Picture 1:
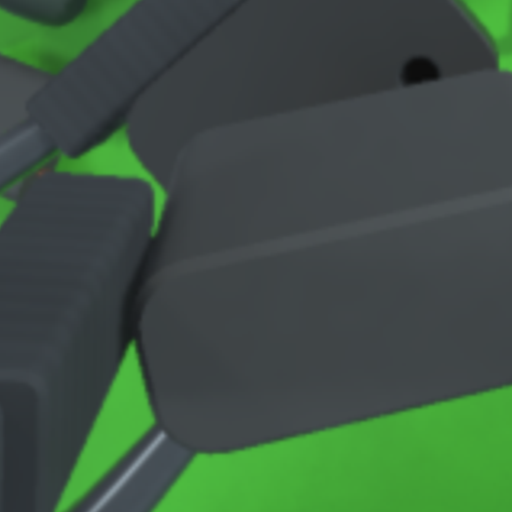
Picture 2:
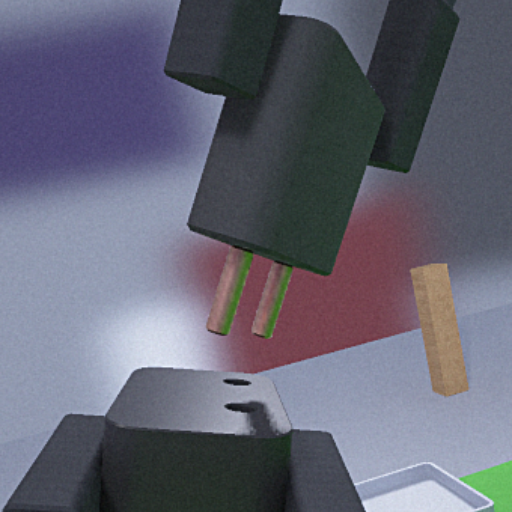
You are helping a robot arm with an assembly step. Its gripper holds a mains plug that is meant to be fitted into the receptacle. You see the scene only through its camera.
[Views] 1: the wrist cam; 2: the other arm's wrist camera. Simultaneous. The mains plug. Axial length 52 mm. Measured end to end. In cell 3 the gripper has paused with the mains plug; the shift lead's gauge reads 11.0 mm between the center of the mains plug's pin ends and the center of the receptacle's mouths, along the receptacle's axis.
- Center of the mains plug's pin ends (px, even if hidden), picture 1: (360, 127)
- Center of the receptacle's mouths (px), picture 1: (363, 127)
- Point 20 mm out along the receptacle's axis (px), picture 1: (342, 153)
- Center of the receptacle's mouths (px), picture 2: (238, 393)
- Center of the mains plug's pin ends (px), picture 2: (240, 334)
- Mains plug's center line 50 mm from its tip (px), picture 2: (322, 75)
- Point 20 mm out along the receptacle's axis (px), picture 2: (248, 288)
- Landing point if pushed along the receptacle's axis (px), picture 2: (235, 391)
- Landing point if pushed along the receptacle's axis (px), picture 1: (370, 114)
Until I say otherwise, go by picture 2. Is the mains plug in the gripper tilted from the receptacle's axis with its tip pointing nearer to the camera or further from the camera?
Nearer
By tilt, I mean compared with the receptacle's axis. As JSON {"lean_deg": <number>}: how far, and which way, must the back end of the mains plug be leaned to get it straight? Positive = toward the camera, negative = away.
{"lean_deg": 2}
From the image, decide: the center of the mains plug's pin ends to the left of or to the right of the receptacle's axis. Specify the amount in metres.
Left, 0.0007 m
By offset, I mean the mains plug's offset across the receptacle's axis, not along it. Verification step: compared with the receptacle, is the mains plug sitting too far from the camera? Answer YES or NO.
YES
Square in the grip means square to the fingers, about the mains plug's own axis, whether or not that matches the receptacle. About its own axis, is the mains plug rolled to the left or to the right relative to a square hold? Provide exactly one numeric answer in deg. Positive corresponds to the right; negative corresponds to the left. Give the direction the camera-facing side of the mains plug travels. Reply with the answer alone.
+15
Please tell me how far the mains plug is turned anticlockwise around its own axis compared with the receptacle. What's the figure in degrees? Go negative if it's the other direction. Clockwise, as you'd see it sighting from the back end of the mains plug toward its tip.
-30
